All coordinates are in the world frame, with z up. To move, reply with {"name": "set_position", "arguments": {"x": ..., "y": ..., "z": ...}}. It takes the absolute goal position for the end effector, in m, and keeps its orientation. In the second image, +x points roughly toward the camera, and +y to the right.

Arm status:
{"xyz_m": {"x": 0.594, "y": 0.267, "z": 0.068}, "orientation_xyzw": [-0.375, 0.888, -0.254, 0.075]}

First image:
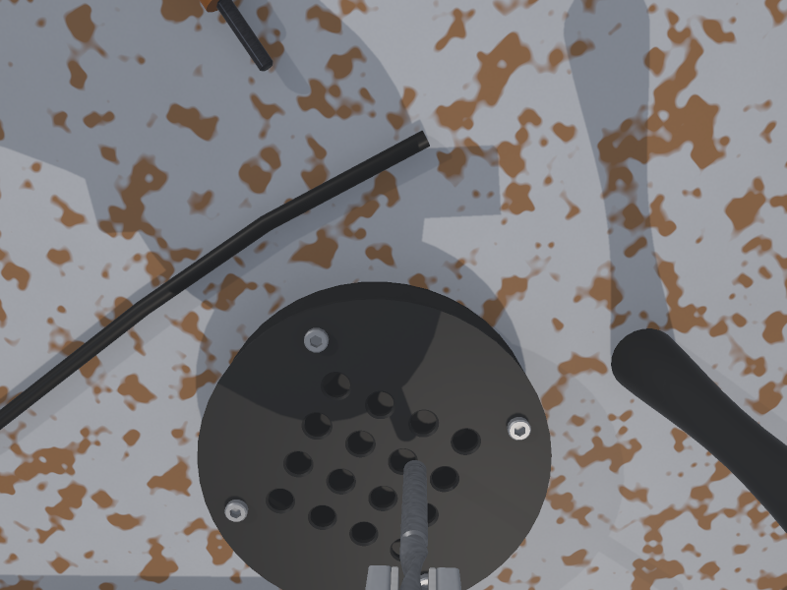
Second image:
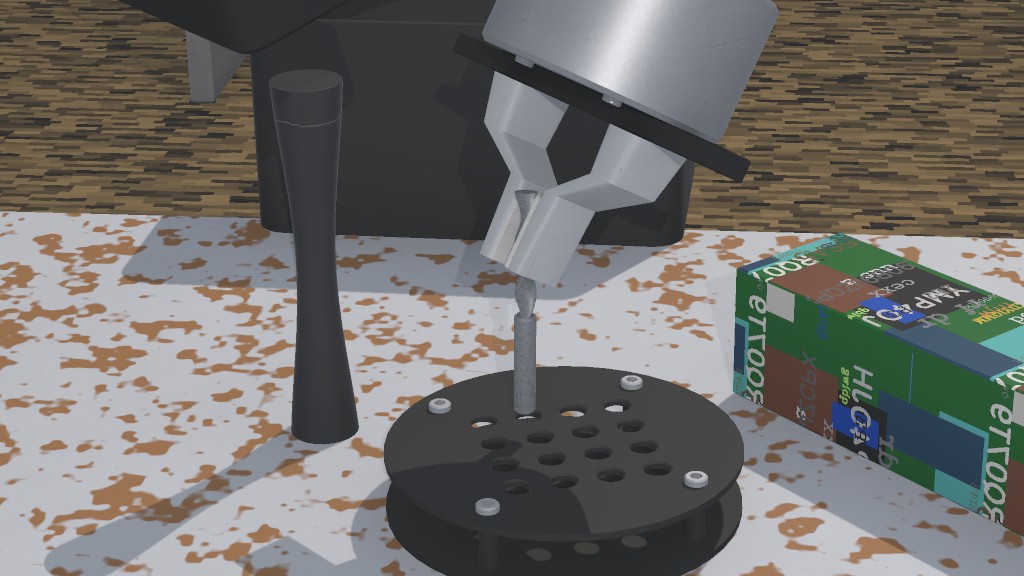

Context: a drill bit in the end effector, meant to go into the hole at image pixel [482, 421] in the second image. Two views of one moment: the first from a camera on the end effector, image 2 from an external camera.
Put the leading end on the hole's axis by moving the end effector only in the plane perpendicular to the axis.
{"name": "set_position", "arguments": {"x": 0.587, "y": 0.255, "z": 0.068}}

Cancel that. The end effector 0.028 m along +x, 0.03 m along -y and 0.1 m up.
{"name": "set_position", "arguments": {"x": 0.622, "y": 0.237, "z": 0.168}}
